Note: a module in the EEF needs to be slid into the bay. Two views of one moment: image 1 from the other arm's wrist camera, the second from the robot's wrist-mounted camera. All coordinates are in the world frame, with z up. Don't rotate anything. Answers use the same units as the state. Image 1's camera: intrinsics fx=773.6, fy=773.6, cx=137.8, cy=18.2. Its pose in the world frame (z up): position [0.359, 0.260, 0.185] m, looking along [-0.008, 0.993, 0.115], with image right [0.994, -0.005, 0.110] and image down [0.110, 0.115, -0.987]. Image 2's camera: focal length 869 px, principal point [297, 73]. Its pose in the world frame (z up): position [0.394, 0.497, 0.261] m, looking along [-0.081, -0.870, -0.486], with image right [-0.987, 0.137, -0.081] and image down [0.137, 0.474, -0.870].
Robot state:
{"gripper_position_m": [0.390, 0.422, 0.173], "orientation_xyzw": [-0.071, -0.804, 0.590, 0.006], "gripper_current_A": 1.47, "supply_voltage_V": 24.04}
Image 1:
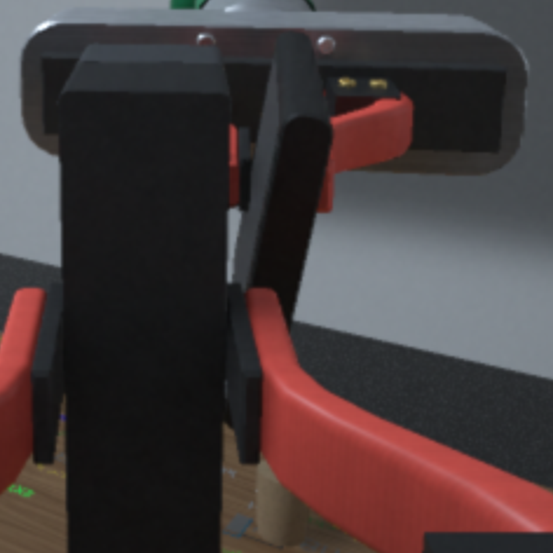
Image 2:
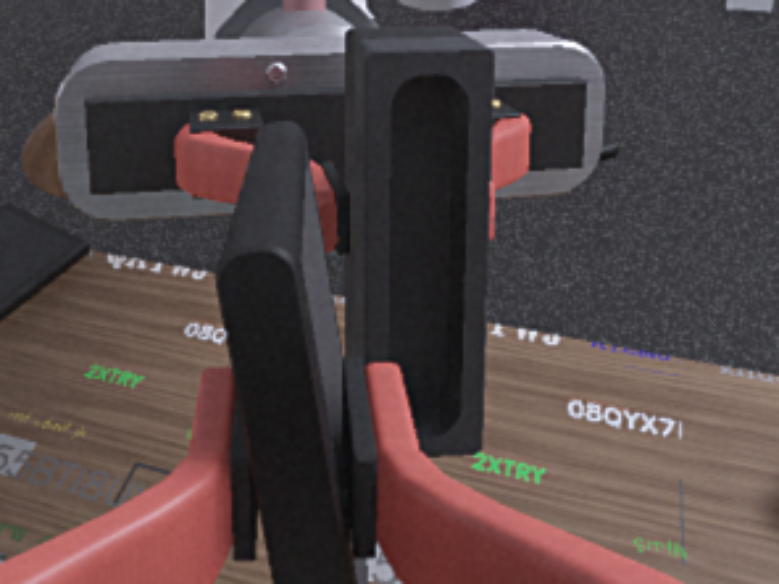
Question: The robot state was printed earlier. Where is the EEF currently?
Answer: [0.390, 0.422, 0.173]
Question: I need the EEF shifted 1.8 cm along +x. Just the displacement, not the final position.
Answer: [0.018, 0.000, 0.000]
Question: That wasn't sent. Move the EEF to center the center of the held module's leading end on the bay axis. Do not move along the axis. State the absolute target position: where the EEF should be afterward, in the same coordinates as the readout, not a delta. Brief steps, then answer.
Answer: Now at [0.390, 0.422, 0.173]
Move by [-0.021, 0.000, 0.002]
x: 0.390 - 0.021 = 0.369
y: 0.422 + 0.000 = 0.422
z: 0.173 + 0.002 = 0.175
Final answer: [0.369, 0.422, 0.175]
